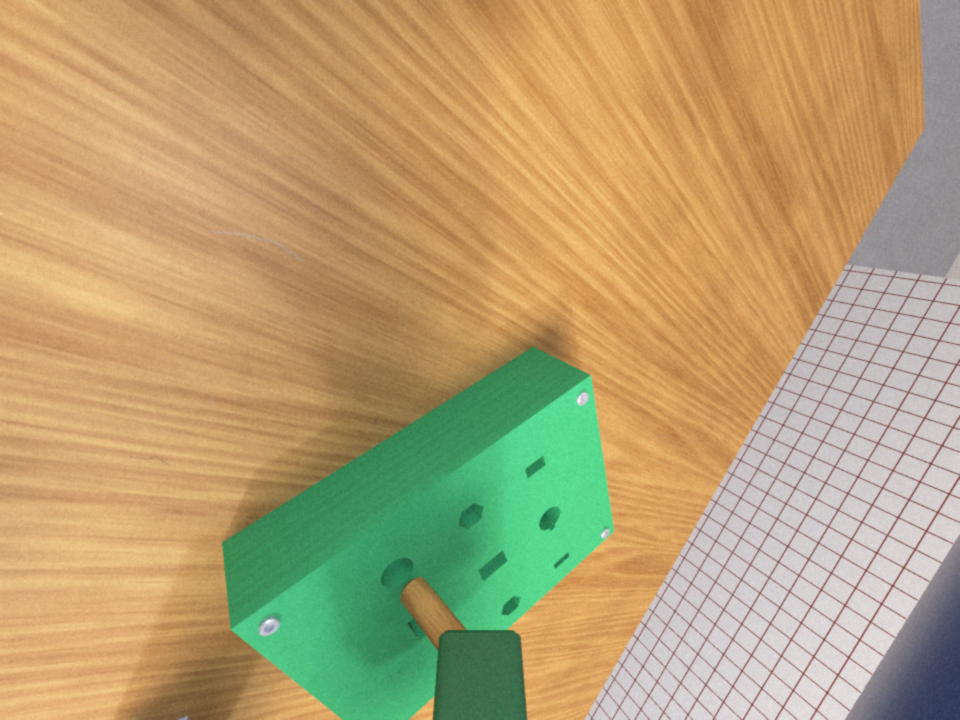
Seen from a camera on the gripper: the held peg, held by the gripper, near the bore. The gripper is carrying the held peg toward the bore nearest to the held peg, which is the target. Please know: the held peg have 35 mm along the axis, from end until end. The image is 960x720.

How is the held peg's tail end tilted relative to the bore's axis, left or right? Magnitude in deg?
Right, 8°
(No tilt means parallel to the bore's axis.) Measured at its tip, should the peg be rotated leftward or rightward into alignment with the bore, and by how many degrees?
Rightward, 8°
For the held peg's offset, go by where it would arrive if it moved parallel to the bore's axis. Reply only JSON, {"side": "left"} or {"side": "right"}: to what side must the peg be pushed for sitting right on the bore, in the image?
{"side": "left"}
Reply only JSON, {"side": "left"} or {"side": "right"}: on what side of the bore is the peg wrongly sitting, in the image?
{"side": "right"}
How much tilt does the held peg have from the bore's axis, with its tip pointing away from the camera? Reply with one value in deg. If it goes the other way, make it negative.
-7
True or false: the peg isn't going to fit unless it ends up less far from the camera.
True
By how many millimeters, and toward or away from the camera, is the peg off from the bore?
5.7 mm away from the camera.
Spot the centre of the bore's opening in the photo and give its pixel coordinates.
(397, 572)
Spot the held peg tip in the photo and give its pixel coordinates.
(410, 587)
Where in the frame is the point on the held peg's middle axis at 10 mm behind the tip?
(432, 615)
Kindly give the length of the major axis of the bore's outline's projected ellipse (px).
38 px
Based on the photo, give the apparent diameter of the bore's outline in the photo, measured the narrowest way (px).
22 px
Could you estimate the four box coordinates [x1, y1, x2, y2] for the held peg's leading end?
[401, 577, 419, 597]
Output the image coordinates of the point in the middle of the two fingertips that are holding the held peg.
(479, 651)
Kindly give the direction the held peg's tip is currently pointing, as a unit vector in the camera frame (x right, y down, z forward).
[-0.67, -0.37, 0.64]
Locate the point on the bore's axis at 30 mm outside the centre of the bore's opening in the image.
(451, 674)
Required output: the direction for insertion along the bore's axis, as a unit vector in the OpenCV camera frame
[-0.54, -0.34, 0.77]
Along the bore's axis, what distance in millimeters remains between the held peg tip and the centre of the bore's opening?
2.1 mm
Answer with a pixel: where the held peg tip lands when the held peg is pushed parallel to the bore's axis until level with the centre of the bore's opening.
(407, 581)
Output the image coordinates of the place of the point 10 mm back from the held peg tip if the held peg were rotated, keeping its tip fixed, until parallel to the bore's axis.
(426, 616)
